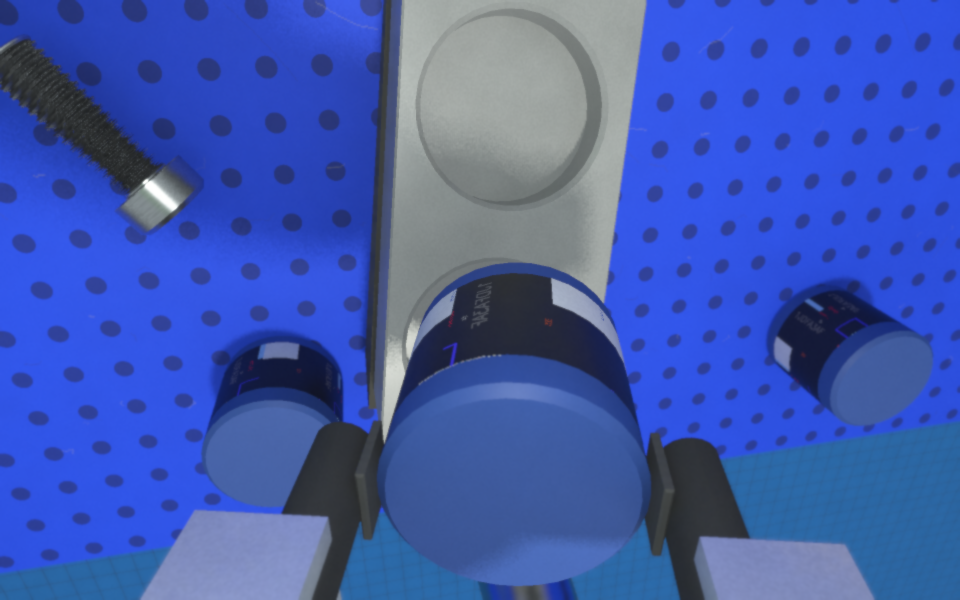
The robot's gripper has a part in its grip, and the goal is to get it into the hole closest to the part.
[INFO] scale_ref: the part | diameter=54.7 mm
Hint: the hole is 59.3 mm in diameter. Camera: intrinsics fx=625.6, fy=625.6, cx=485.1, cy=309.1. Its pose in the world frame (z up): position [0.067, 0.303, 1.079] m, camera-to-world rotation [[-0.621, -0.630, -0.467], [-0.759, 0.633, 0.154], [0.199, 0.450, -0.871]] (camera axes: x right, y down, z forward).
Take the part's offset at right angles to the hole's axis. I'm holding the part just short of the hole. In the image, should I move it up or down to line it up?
down

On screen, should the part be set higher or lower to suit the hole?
lower

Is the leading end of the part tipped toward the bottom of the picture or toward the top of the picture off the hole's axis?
up

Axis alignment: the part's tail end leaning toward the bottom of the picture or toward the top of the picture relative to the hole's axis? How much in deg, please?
13 degrees down

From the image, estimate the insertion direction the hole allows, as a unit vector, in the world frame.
[-0.13, 0.14, -0.98]

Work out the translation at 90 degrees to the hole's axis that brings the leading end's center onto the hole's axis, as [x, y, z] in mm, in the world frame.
[-12.2, 6.7, 2.6]

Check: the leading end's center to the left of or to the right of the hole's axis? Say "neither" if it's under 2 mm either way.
left

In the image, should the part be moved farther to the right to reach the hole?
Yes

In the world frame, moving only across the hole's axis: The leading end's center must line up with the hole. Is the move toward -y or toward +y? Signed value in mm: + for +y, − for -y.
+7

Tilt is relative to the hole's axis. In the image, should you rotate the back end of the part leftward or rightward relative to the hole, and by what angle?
Rightward, 16°

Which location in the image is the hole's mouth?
[492, 346]

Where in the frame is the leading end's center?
[517, 349]

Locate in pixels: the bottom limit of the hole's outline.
[492, 424]

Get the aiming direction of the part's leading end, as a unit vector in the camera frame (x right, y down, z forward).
[0.06, -0.49, 0.87]

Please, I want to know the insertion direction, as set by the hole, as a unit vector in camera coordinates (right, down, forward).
[-0.22, -0.27, 0.94]

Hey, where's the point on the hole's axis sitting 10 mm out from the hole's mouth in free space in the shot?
[499, 356]

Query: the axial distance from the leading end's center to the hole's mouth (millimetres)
42

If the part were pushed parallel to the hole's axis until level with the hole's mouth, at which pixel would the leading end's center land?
[483, 308]
